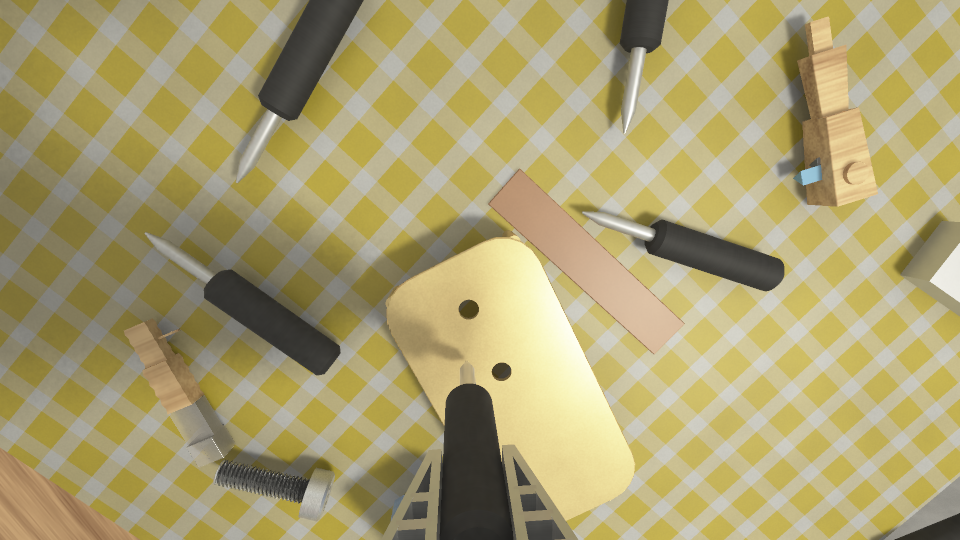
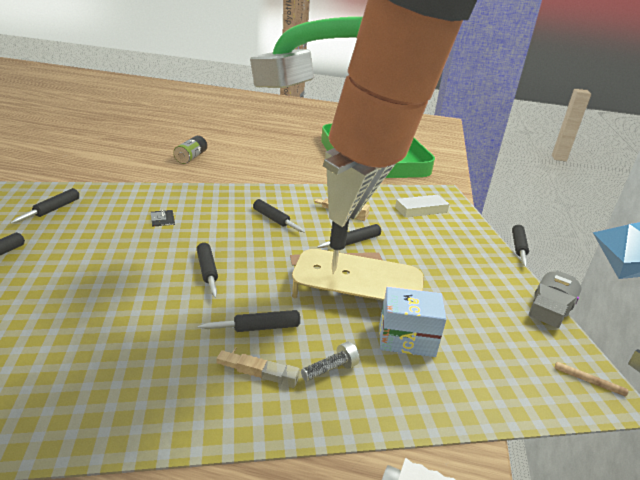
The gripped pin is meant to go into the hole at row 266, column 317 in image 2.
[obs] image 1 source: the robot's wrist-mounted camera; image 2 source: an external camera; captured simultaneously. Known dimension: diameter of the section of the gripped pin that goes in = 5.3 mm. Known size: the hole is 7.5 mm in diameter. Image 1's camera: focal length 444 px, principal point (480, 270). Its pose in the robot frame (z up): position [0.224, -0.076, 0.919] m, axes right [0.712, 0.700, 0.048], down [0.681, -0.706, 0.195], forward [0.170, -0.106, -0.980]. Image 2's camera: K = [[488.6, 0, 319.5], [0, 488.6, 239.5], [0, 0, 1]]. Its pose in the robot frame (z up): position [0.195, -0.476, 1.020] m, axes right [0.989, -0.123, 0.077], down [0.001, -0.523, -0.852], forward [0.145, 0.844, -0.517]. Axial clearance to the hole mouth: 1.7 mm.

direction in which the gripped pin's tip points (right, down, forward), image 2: [-0.10, 0.84, 0.53]
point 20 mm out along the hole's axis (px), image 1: (470, 327)
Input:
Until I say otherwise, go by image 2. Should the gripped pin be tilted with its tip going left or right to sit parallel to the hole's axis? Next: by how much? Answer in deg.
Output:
right, 1°
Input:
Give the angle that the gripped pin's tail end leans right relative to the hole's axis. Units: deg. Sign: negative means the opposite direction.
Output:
1
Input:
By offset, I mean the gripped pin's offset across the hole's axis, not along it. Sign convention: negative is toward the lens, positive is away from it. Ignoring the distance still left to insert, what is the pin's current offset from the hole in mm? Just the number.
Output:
-12
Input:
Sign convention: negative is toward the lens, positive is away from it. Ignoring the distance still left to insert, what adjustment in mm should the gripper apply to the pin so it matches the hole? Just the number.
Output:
12
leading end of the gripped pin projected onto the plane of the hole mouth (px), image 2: (332, 275)
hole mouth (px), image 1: (468, 309)
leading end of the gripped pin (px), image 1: (466, 361)
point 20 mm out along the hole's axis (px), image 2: (318, 248)
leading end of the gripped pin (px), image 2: (333, 274)
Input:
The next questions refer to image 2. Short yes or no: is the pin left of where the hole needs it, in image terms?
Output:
No
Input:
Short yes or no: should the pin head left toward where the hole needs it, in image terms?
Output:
Yes
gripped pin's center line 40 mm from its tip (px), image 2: (338, 236)
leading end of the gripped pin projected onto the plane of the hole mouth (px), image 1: (466, 359)
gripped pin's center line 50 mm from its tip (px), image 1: (471, 442)
